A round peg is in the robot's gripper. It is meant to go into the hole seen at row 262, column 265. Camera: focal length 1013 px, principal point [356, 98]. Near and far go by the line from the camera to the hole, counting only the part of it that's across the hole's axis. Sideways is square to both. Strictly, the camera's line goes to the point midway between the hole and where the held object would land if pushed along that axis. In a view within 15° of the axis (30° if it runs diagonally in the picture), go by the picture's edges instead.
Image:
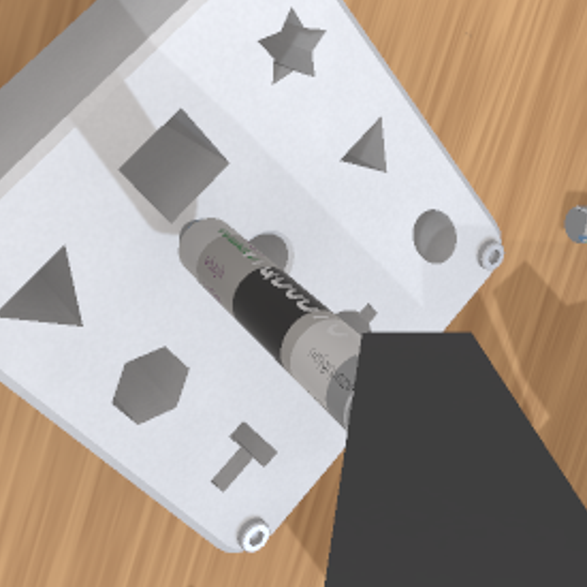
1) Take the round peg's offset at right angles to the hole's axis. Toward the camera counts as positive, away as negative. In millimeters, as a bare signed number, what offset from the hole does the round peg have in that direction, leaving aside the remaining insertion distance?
15.7
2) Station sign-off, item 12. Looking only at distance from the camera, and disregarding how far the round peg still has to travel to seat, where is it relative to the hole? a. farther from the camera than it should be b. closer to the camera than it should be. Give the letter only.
b
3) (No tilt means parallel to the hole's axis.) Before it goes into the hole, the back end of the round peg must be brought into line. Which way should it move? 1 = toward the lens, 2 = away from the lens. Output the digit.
2
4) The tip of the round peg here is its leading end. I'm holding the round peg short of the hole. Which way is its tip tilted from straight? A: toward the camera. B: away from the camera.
B
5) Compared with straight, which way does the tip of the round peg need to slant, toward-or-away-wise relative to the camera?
Toward the camera
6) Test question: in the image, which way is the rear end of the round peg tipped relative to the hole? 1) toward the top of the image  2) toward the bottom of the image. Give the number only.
2
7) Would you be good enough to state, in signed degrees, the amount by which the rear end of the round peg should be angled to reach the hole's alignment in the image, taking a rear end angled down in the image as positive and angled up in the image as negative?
-3°
